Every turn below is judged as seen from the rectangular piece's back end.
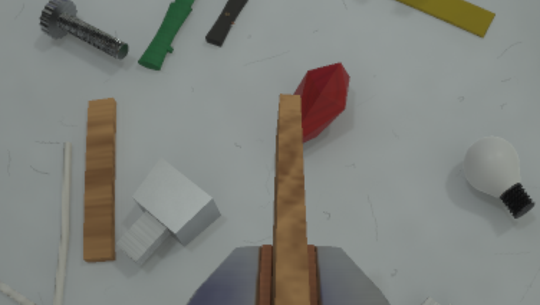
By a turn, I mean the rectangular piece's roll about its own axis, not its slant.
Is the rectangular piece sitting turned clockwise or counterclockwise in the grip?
clockwise
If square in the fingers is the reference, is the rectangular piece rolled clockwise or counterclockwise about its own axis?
clockwise
